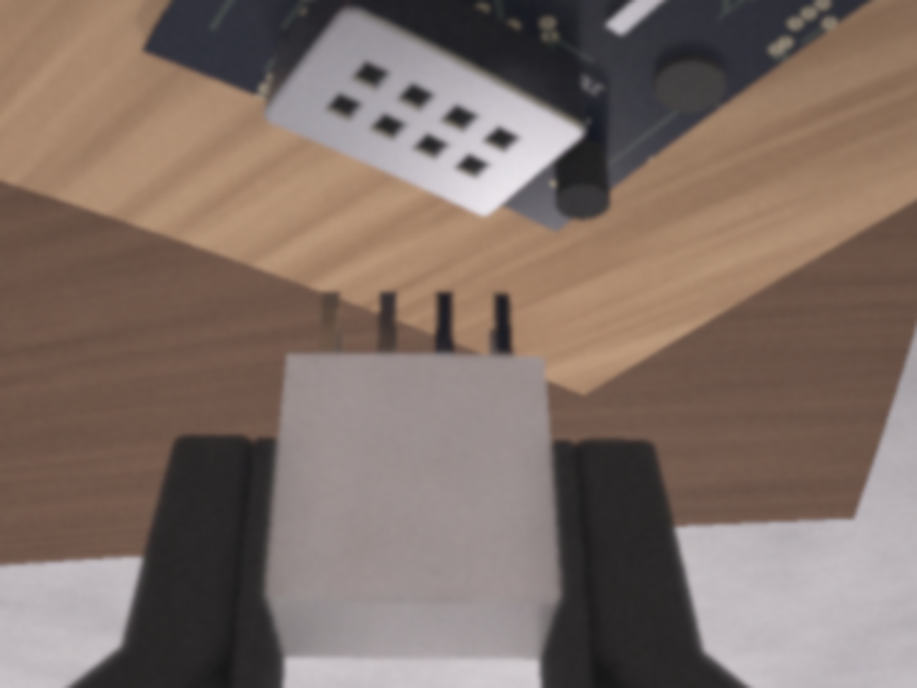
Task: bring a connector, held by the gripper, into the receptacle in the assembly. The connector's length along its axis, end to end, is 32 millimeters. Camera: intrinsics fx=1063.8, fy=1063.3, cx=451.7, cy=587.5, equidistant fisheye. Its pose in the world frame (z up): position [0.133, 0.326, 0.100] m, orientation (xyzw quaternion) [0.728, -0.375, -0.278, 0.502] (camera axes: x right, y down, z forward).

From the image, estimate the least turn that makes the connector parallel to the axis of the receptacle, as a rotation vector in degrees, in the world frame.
[2, -7, 0]
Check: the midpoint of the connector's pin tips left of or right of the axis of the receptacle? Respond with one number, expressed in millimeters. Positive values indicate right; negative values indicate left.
0.3
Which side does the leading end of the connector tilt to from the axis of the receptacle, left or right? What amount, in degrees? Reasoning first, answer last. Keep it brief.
Leading end at x=416, y=315
30 mm back along its center line: x=412, y=611
If it were straight, that would be at x=400, y=627
The difference has a component of 11.2 px right
At about 12.71 px/mm, that's 11.2 / 12.71 = 0.9 mm
Its tail end leans asin(0.9 / 30) = 2° that way, so its leading end points left
Answer: 2° left
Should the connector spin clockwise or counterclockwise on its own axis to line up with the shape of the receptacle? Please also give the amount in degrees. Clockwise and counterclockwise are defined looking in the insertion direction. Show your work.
Across its leading end, its midline runs from x=325, y=314 to x=507, y=317
Matched to the receptacle, that would run from x=336, y=282 to x=490, y=347
So it's rolled about 32° counterclockwise
Answer: 32° clockwise
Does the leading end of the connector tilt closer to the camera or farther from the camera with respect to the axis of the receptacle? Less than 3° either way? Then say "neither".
Farther
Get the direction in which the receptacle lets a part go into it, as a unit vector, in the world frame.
[0.00, 0.00, -1.00]
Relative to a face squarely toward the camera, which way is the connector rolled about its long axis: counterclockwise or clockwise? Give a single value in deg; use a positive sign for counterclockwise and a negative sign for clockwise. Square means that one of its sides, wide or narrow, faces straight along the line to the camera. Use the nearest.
0
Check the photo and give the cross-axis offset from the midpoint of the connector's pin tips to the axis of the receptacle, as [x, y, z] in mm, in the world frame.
[3.8, 2.6, 0.0]
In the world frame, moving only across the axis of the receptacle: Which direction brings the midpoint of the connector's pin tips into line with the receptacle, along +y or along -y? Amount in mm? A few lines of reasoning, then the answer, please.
Move right ≈ -0.3 mm, along [0.51, -0.86, 0.00]
Move farther from the camera ≈ -4.6 mm, along [-0.86, -0.51, 0.00]
y: -0.3 × -0.86 + -4.6 × -0.51 = 2.6 mm
Answer: 2.6 mm +y
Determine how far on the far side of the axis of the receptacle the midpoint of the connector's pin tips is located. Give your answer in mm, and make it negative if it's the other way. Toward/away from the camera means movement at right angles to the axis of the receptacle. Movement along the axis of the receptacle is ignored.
4.6
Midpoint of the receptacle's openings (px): x=424, y=122
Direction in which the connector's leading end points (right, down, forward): [-0.01, -0.89, 0.45]
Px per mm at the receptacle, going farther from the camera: 6.9
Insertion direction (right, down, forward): [0.03, -0.94, 0.34]
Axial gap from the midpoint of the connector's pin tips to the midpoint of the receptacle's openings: 20.5 mm
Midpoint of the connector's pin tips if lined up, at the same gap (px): x=414, y=286
